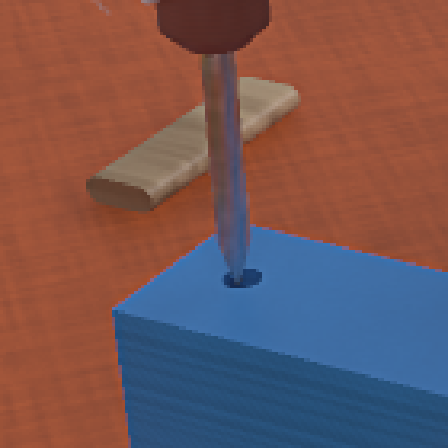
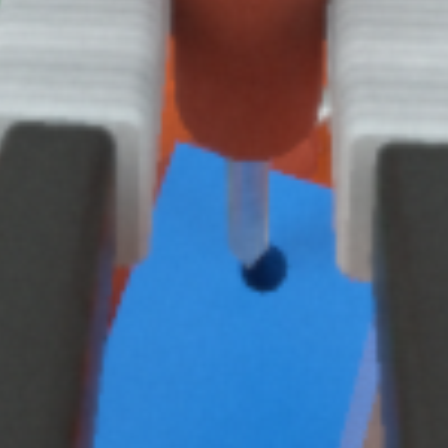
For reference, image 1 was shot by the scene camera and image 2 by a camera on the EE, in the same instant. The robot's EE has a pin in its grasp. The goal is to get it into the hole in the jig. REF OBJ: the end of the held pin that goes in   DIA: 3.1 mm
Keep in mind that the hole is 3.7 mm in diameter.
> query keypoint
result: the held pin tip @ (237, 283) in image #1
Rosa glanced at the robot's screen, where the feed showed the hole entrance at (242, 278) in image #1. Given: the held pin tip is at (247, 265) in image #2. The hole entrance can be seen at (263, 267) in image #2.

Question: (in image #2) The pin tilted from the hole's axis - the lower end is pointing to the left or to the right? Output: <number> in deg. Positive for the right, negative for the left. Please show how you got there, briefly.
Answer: Lower end at (247, 265)
30 mm back along its center line: (248, 64)
If it were straight, that would be at (228, 63)
The difference has a component of 19.8 px to the right
At about 15.44 px/mm, that's 19.8 / 15.44 = 1.3 mm
Its top leans asin(1.3 / 30) = 2° that way, so its lower end points to the left
=> -2

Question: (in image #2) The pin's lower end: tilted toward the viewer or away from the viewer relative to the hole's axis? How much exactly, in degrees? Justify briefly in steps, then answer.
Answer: If it were straight, the pin would be seen about 23° from end-on
It's seen about 23° from end-on
Its top leans 23 - 23 = 0°
=> 0°
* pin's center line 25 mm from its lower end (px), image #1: (215, 38)
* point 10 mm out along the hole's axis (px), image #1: (232, 185)
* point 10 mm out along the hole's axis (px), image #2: (258, 207)
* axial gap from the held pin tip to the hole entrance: 0.2 mm
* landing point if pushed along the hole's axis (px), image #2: (247, 266)
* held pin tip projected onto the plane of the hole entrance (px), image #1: (237, 284)
